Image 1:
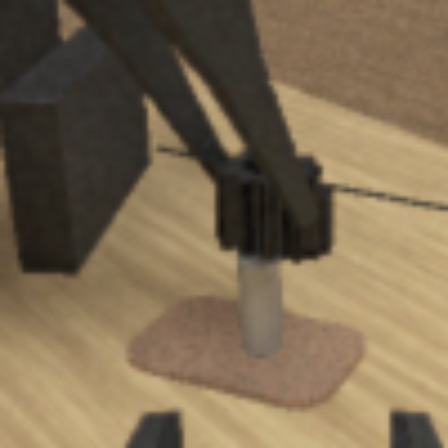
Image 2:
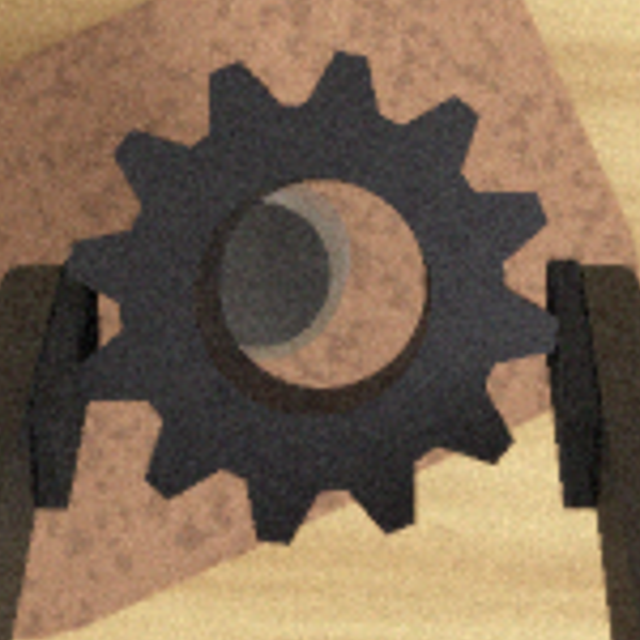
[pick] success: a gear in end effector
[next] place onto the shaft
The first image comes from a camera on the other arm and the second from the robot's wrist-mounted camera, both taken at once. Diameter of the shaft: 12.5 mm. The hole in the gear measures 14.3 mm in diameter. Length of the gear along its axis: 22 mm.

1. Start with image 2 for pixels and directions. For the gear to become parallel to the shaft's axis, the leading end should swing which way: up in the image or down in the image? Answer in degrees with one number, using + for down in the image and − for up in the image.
-1.4
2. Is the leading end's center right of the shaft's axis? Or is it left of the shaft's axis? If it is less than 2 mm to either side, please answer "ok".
right
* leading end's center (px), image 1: x=268, y=238
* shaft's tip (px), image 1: x=259, y=253
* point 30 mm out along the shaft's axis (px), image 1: x=255, y=156
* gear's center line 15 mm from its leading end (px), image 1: x=268, y=189
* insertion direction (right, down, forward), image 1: [0.00, 0.87, 0.49]
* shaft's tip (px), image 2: x=257, y=274
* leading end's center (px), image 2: x=322, y=283
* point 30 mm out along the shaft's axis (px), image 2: x=230, y=303
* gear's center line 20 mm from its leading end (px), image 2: x=313, y=295
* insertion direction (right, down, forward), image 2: [0.00, 0.04, 1.00]
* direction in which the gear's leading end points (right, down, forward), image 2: [0.00, 0.07, 1.00]
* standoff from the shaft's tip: 6.7 mm
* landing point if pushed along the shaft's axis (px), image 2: x=324, y=277
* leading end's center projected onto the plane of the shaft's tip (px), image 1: x=268, y=259
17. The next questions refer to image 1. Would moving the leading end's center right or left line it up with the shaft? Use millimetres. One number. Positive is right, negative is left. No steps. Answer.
-2.8
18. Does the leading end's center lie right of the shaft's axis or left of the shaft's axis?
right
